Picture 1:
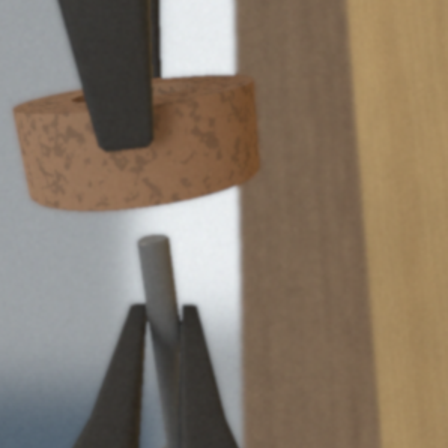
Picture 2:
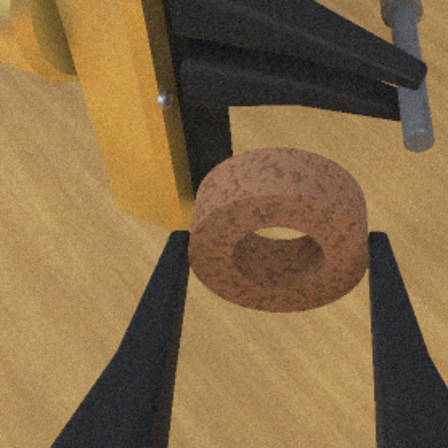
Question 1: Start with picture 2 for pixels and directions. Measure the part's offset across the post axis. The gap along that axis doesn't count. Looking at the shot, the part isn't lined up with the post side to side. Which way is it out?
Left
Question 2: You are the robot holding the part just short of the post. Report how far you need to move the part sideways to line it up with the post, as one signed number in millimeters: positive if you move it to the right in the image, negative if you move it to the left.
+27.8 mm
